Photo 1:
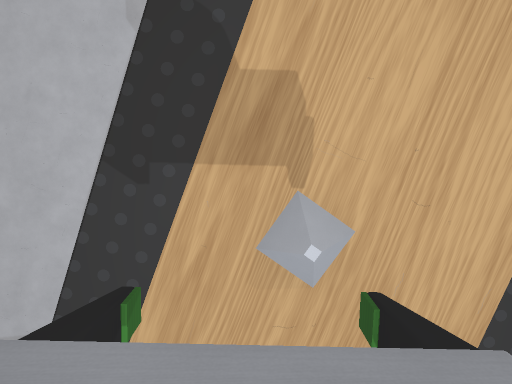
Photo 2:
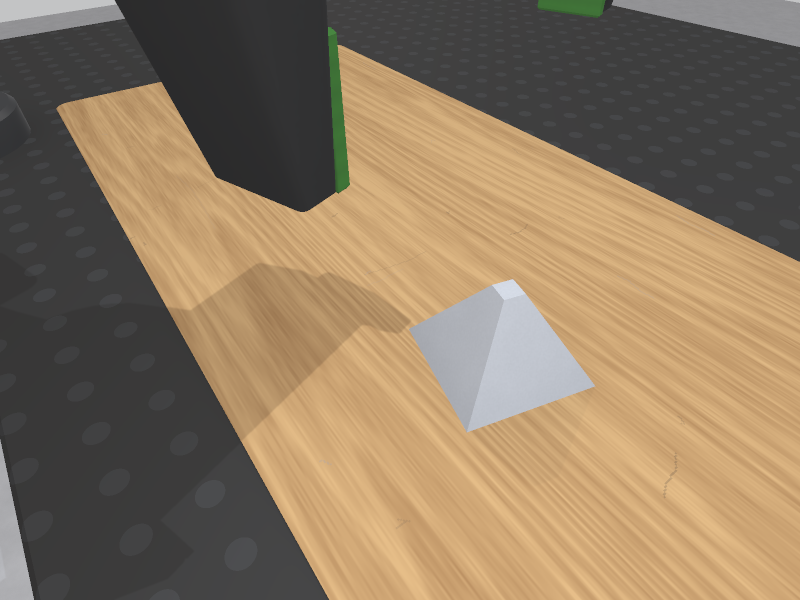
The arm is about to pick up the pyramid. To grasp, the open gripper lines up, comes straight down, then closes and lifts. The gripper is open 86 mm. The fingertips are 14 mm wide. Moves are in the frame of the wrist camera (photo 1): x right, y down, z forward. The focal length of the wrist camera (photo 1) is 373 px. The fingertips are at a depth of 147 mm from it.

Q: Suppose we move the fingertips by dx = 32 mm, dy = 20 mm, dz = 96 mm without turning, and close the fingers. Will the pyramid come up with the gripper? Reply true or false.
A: false
